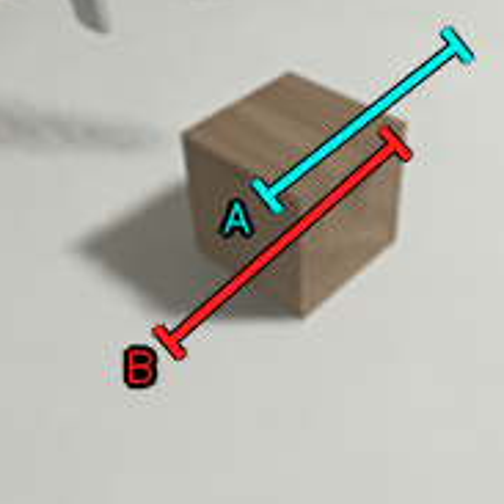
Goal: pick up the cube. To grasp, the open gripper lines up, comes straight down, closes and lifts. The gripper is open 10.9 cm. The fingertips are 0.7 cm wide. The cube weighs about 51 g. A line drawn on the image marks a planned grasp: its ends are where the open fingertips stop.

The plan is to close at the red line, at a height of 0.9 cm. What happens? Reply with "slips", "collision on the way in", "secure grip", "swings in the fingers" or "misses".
secure grip
